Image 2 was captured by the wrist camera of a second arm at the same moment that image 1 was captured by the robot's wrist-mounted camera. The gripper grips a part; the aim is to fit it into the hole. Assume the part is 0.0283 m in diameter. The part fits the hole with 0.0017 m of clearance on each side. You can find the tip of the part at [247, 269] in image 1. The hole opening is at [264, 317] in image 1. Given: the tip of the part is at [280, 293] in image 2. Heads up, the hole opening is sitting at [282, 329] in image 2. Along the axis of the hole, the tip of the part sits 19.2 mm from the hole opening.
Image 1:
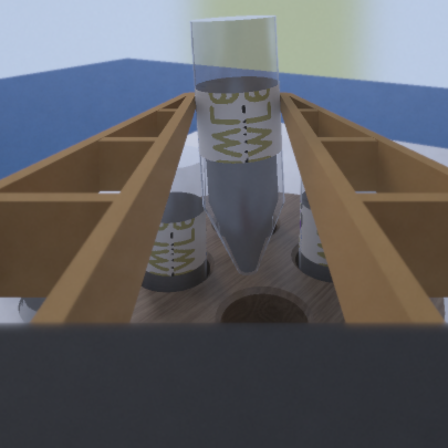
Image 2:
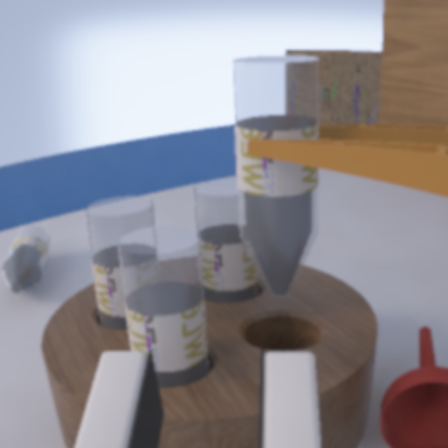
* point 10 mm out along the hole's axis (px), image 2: [282, 307]
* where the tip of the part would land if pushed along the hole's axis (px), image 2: [279, 337]

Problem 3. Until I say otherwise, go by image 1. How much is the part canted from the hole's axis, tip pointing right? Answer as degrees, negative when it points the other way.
+3

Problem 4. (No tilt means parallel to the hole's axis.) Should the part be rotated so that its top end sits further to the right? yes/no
yes
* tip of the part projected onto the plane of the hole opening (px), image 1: [247, 319]
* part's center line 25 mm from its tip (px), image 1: [243, 201]
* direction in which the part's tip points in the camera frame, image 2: [0.02, 0.84, 0.54]
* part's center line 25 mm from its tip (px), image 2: [278, 233]
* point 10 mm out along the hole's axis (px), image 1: [264, 292]

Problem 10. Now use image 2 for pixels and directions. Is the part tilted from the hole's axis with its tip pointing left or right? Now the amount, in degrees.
1° right

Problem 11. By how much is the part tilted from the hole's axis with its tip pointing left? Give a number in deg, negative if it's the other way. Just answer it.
-1

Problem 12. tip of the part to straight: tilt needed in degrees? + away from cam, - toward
-3°

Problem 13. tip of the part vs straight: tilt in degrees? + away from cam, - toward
+3°
